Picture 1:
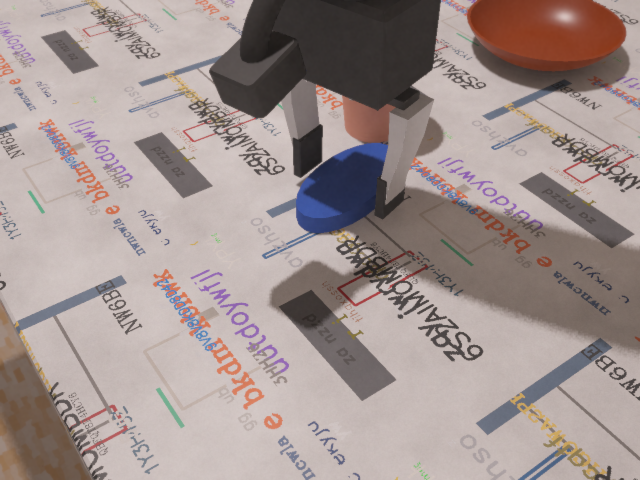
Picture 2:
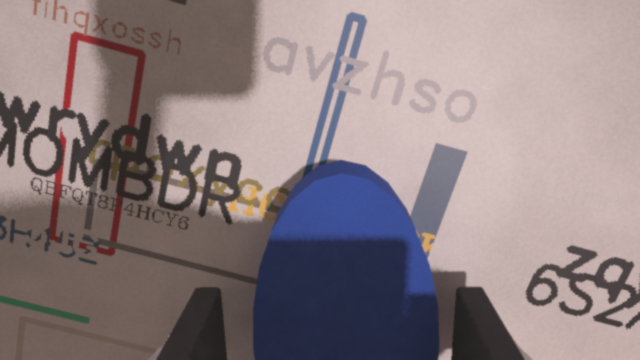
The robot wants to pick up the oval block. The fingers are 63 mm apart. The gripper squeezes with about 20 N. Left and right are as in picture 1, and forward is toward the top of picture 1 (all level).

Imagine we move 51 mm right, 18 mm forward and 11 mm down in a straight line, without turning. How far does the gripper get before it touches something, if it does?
About 9 mm
